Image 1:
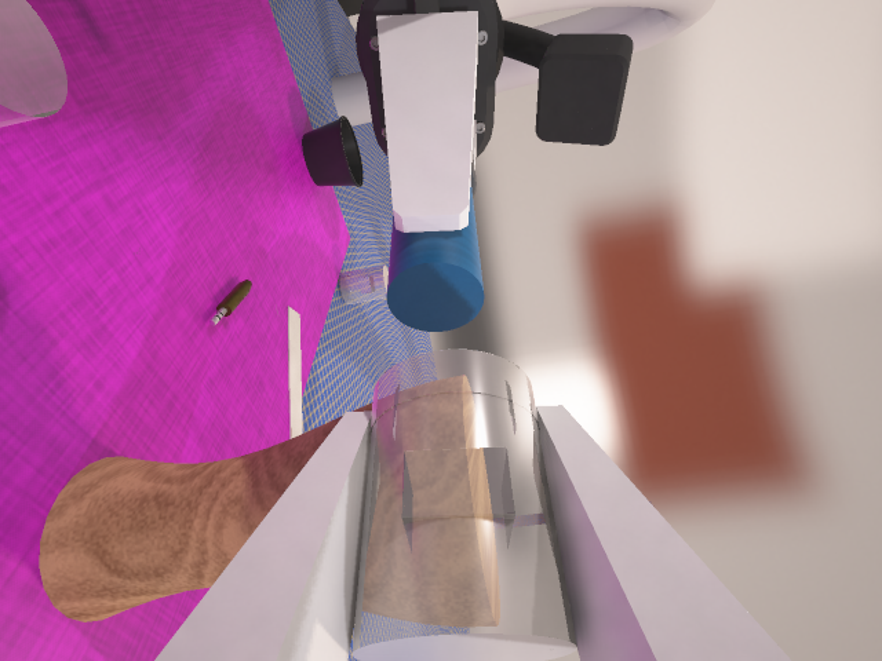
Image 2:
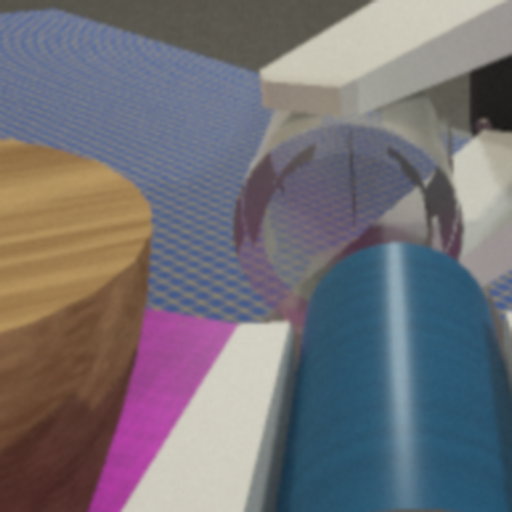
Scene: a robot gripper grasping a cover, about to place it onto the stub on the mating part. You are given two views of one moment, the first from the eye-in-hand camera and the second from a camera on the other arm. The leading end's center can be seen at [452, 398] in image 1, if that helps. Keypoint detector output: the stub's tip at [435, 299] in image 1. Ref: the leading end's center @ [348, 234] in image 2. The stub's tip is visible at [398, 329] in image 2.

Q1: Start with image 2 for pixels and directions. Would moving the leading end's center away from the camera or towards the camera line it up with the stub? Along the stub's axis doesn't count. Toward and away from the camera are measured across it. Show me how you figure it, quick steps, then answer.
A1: Image 2: leading end at [348, 234], stub at [398, 329]
Image 1: leading end at [452, 398], stub at [435, 299]
Let g be the gap along the axis, d the offset away from image 2's camera, and s the offset to the right in image 2
s ≈ -6.6 mm
In image 2 it looks 13.6 mm out along the axis: 0.48 g - 0.88 d - 0.05 s = 13.6
In image 1 it looks 20.5 mm out along the axis: 0.7 g + 0.07 d - 0.71 s = 20.5
Solving: g = 22.9 mm, d = -2.6 mm
So: away

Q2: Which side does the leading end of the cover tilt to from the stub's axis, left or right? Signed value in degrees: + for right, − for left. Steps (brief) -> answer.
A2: Leading end at [348, 234]
30 mm back along its center line: [353, 167]
If it were straight, that would be at [353, 167]
The difference has a component of 0.0 px right
At about 5.77 px/mm, that's 0.0 / 5.77 = 0.0 mm
Its rear end leans asin(0.0 / 30) = 0° that way
So: 0

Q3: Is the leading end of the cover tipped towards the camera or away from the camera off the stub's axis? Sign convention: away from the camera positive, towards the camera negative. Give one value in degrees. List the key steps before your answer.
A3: Leading end at [348, 234]
30 mm back along its center line: [353, 167]
If it were straight, that would be at [353, 167]
The difference has a component of 0.0 px away from the camera
At about 5.47 px/mm, that's 0.0 / 5.47 = 0.0 mm
Its rear end leans asin(0.0 / 30) = 0° that way
So: 0
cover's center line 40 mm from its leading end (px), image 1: [462, 619]
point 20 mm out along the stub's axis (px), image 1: [436, 369]
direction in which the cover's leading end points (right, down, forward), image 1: [-0.02, -0.75, 0.66]
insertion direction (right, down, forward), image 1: [-0.02, -0.75, 0.66]
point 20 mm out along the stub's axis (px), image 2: [394, 260]
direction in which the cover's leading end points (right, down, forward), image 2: [0.00, 0.35, -0.94]
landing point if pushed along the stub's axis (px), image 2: [342, 308]
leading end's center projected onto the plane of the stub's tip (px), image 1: [449, 318]

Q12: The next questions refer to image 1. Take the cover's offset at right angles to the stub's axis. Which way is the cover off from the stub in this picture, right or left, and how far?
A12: Right, 3.1 mm
